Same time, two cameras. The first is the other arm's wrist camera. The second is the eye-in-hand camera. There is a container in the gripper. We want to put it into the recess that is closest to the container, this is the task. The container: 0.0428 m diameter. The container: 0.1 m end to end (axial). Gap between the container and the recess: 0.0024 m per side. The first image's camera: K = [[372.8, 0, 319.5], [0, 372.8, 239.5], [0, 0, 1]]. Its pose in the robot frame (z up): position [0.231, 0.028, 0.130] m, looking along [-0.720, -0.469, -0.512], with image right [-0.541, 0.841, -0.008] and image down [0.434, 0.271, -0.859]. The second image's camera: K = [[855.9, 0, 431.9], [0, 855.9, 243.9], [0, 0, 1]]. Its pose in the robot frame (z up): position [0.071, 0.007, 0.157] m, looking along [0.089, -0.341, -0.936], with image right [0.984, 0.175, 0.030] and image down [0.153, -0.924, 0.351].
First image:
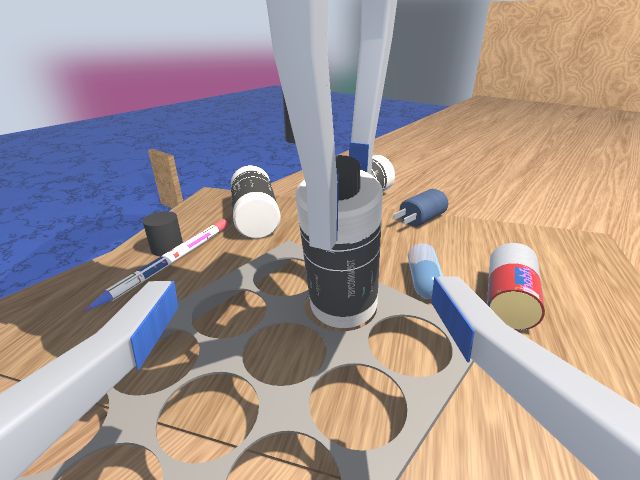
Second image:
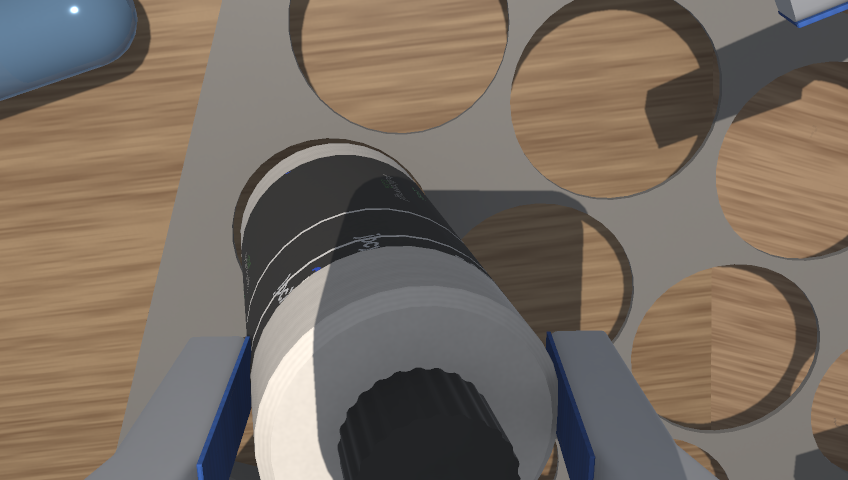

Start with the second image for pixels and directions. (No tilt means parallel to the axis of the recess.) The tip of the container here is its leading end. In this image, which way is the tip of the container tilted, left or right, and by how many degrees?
Left, 10.8 degrees

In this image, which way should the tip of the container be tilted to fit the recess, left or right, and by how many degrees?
Right, 10.8 degrees

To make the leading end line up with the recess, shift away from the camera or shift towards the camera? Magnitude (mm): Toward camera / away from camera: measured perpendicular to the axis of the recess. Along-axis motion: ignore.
3 mm away

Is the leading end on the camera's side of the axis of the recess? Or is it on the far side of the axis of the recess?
Camera's side

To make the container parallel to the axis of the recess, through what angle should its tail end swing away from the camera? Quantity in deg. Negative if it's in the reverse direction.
3.6

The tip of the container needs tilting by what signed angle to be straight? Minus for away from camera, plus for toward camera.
+3.6°
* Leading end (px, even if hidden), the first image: (343, 302)
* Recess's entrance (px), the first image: (340, 305)
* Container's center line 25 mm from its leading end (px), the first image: (342, 275)
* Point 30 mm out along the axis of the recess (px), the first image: (341, 267)
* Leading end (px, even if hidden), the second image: (336, 232)
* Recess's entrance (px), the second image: (334, 237)
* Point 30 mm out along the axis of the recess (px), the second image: (322, 288)
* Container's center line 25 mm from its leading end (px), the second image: (351, 272)
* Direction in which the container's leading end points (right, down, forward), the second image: [-0.23, -0.33, 0.92]
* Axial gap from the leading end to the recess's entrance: 4 mm
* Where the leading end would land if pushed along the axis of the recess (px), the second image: (337, 227)
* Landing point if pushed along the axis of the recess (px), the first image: (343, 306)
